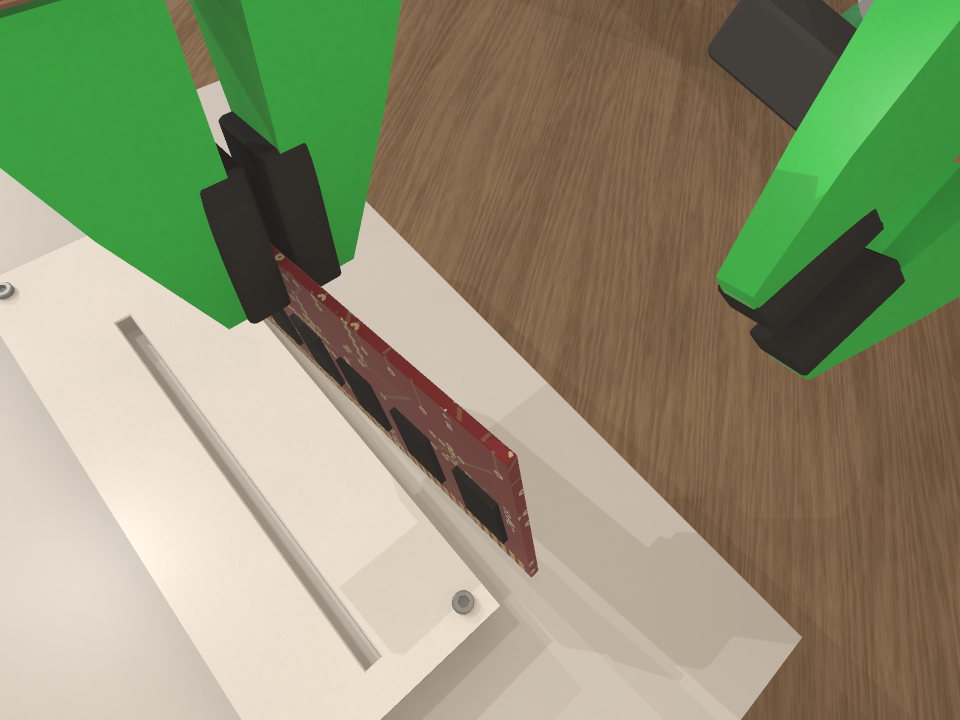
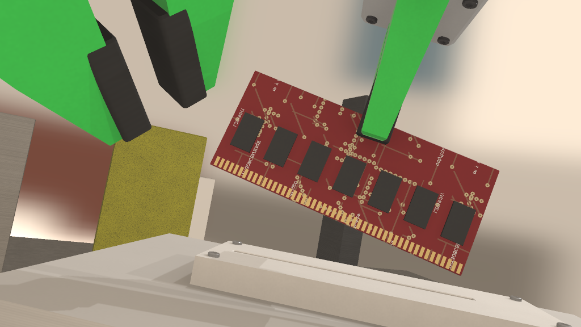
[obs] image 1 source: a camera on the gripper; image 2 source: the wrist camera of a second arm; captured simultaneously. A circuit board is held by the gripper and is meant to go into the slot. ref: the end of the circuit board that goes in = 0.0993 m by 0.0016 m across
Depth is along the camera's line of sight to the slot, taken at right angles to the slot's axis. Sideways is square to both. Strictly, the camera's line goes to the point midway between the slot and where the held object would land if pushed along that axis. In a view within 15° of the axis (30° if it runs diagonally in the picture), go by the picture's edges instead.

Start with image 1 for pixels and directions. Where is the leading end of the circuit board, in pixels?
(353, 397)
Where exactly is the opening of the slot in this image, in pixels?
(233, 471)
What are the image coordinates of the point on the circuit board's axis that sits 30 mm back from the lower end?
(297, 298)
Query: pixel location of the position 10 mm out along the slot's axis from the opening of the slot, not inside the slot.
(222, 454)
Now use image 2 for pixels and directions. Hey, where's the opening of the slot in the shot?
(349, 273)
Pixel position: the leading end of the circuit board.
(330, 218)
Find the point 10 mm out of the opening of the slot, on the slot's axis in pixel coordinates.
(353, 250)
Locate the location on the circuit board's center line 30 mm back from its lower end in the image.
(361, 144)
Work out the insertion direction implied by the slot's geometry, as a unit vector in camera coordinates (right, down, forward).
[-0.18, 0.98, -0.07]
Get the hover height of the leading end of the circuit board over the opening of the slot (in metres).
0.0231 m
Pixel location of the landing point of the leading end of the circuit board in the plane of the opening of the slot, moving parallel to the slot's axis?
(319, 280)
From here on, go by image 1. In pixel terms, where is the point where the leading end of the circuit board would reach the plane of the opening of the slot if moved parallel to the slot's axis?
(360, 441)
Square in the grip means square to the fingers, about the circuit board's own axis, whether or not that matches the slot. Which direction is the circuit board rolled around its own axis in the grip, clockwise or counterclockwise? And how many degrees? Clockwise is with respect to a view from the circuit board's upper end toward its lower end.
counterclockwise, 1°
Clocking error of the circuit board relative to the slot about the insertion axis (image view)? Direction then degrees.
CCW 2 deg
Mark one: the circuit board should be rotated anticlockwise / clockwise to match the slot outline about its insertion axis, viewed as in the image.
clockwise
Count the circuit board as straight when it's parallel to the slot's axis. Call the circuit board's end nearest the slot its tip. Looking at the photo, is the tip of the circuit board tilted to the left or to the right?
To the right.
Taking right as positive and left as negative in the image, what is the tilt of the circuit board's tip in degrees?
10°
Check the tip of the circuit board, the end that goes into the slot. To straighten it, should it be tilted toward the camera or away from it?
Away from it
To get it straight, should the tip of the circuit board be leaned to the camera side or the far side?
Lean it 11° to the far side.
